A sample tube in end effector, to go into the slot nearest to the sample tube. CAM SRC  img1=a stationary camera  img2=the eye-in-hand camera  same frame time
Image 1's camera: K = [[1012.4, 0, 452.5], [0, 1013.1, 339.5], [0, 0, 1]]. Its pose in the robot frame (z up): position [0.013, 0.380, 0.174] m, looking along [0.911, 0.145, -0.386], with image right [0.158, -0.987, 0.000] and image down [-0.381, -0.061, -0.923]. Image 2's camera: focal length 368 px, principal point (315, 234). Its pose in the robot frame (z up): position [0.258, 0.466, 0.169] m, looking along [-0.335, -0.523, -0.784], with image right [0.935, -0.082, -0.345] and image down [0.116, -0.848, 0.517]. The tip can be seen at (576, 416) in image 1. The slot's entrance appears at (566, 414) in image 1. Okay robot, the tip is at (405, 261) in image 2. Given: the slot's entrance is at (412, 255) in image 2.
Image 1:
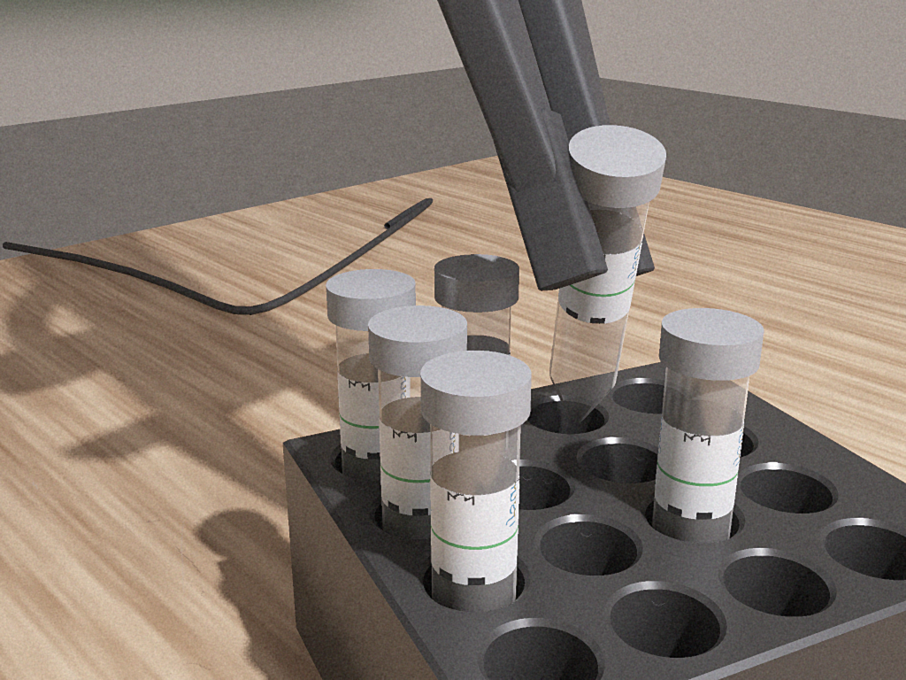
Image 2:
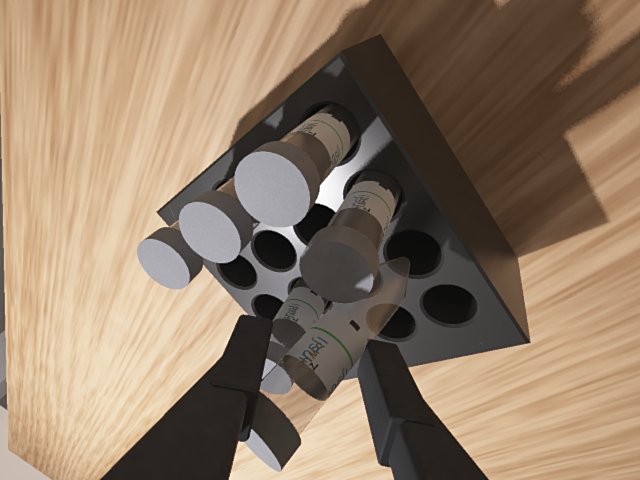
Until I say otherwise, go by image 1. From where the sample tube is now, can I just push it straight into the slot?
Not yet. Swing the sample tube's back end 3.9 deg left and 19.1 deg farther from the camera, pivoting on its tip. Move the sample tube 3 mm left and 3 mm farther from the camera. Then push it straight in.
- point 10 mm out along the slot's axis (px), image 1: (567, 378)
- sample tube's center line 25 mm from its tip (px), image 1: (587, 343)
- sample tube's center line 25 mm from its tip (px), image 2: (368, 304)
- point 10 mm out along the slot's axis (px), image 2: (408, 271)
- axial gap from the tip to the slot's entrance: 1 mm
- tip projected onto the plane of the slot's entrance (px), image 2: (405, 260)
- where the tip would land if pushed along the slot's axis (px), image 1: (576, 419)
